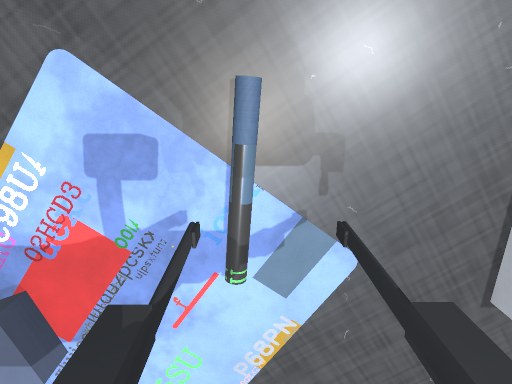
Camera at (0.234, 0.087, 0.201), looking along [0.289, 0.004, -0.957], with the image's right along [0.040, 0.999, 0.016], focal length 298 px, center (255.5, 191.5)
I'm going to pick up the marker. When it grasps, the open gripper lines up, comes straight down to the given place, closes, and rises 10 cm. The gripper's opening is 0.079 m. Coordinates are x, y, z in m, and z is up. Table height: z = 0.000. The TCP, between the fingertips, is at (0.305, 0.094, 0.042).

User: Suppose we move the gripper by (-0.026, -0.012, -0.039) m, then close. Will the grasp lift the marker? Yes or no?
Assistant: Yes

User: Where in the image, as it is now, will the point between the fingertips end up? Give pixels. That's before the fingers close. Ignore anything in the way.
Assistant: (245, 170)

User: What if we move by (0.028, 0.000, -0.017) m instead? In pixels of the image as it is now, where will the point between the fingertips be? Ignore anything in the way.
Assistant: (268, 257)

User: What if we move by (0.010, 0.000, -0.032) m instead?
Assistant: (266, 222)

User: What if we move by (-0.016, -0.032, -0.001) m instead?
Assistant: (212, 203)

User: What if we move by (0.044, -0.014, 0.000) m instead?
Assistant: (247, 294)

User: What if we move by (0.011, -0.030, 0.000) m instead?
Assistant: (218, 247)

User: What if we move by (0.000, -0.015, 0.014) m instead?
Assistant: (241, 240)
